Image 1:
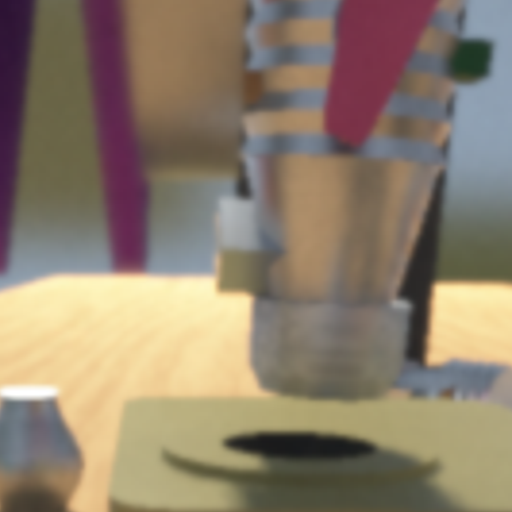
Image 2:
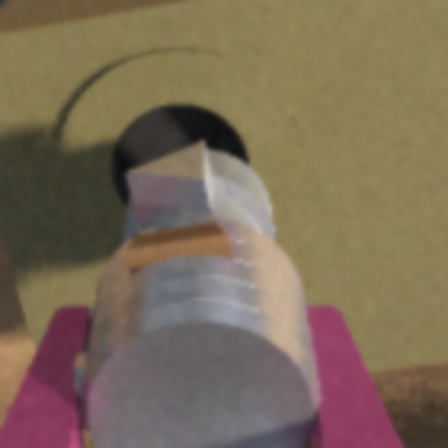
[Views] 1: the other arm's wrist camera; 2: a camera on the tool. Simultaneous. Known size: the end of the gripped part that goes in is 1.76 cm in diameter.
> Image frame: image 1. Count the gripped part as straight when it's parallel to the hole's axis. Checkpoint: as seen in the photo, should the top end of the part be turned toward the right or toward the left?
left
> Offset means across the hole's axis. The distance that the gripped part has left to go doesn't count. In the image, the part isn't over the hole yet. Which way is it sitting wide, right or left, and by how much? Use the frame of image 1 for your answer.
Right, 2.3 mm
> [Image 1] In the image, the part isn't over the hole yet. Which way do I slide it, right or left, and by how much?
Left, 2.3 mm
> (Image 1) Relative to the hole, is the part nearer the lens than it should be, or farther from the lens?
Farther
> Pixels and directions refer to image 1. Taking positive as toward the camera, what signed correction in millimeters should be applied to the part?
+2.4 mm
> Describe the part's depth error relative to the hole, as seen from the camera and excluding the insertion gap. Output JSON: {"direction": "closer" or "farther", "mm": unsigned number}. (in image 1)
{"direction": "farther", "mm": 2.4}
